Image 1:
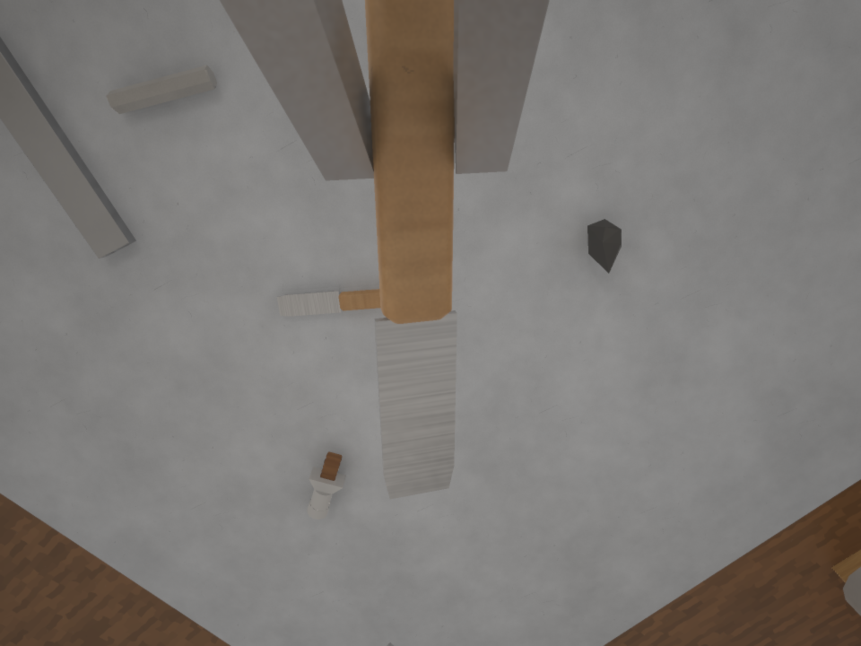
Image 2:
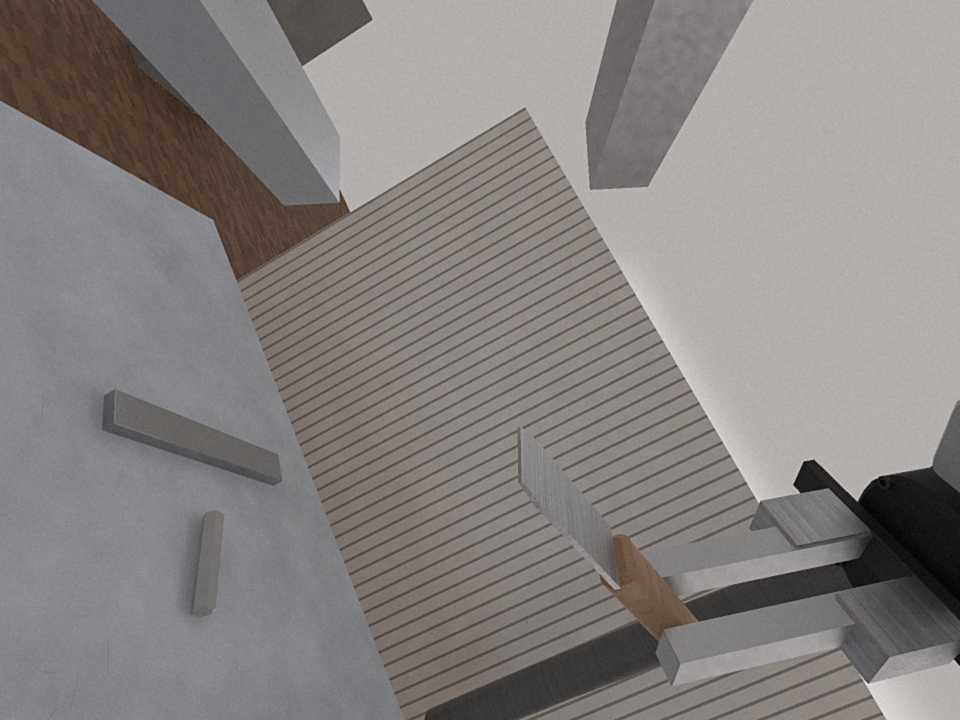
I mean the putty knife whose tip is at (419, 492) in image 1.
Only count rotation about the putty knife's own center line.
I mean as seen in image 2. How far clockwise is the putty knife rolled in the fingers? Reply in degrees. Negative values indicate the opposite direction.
+15
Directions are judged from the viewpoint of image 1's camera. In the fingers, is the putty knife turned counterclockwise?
Yes
